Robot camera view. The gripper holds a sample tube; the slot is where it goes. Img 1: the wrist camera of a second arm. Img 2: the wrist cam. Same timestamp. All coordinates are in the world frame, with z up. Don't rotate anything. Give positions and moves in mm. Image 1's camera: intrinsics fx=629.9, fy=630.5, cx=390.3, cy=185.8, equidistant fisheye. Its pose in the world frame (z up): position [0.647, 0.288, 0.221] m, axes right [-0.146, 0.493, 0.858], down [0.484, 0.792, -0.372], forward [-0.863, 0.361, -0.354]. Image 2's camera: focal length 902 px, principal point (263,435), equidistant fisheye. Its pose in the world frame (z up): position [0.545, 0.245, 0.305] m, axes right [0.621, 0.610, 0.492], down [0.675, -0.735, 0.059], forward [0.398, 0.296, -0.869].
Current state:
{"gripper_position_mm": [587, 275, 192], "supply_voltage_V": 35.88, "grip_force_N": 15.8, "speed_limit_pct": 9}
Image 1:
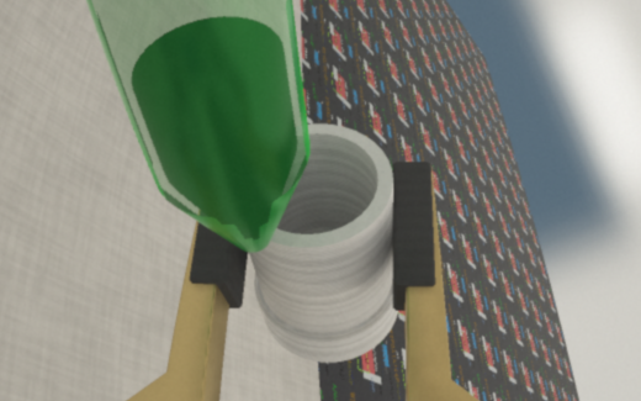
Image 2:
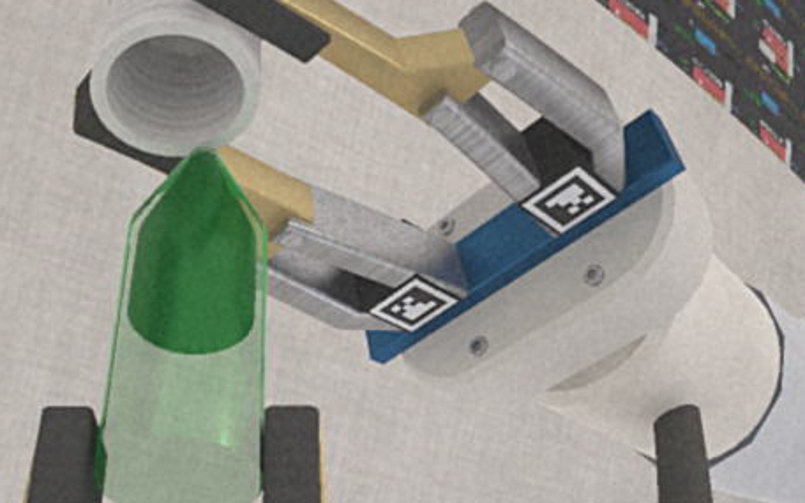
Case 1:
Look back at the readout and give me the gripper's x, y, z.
[587, 275, 192]
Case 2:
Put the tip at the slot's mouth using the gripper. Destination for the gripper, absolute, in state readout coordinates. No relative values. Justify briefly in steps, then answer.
Now at [587, 275, 192]
Move by [-13, 0, 8]
x: 587 - 13 = 574
y: 275 + 0 = 275
z: 192 + 8 = 200
Answer: [574, 275, 200]
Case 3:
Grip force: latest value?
15.8 N
